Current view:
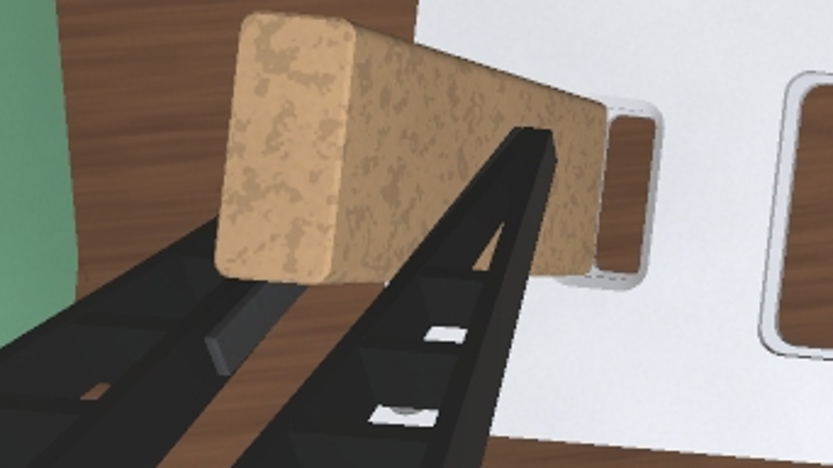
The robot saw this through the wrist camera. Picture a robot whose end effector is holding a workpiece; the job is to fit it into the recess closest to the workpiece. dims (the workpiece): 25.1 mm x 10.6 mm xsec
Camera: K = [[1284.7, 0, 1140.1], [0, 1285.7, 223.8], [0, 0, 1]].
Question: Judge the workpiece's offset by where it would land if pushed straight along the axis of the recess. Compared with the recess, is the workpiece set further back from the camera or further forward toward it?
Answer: Further back
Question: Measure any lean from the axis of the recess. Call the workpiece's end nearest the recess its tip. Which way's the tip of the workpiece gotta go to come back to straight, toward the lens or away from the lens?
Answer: Away
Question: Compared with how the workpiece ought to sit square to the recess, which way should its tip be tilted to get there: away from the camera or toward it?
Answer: Away from the camera
